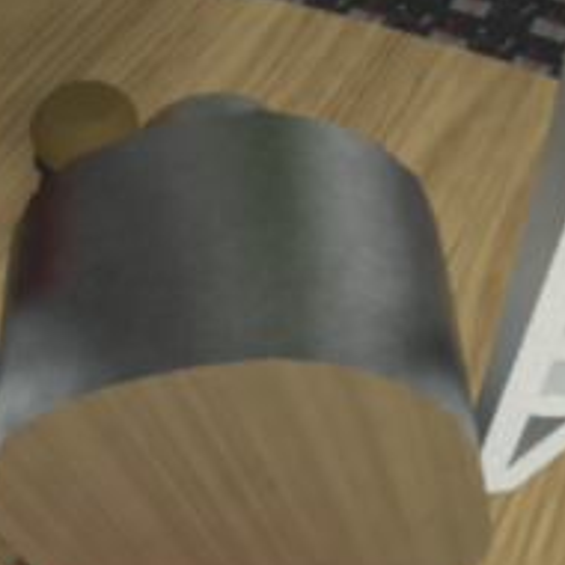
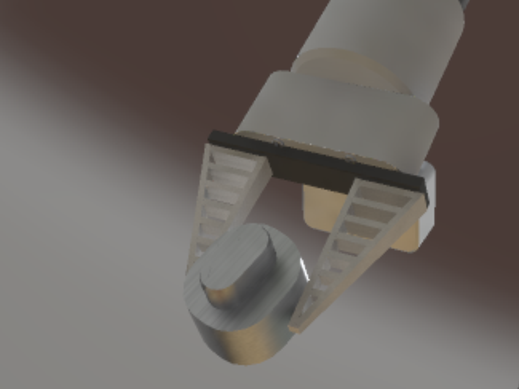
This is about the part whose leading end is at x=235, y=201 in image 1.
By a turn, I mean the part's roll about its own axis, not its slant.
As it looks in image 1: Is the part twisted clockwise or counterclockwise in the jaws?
counterclockwise
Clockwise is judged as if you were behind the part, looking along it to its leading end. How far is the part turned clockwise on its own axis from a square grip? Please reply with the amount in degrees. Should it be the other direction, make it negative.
-17
